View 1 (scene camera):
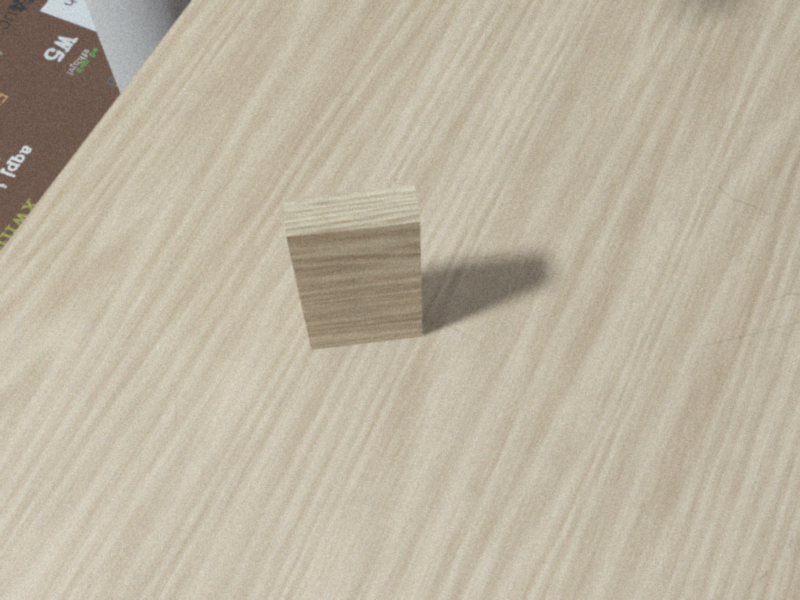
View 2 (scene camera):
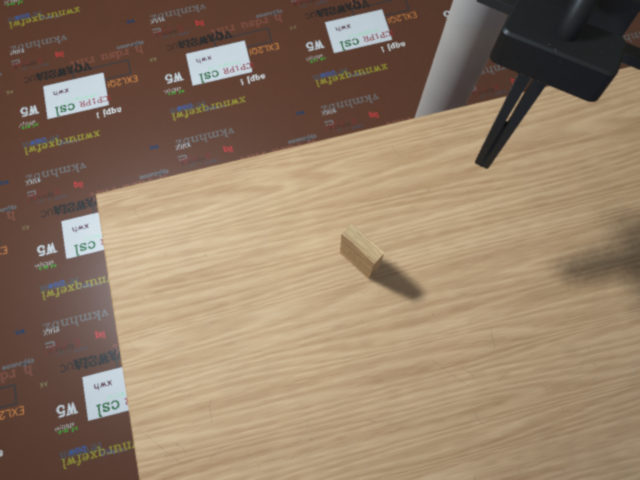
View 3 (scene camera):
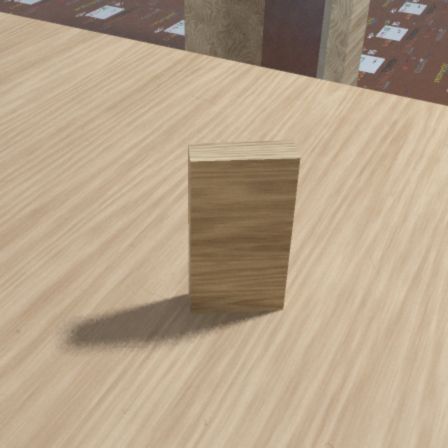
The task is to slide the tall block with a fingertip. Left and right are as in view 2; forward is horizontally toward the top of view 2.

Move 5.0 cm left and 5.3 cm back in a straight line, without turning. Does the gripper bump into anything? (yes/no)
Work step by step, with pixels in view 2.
Path of the gripper's tip: (481, 163) to (425, 225)
Height above the table: 18.4 cm to 18.4 cm
Nothing is in the way.
Answer: no
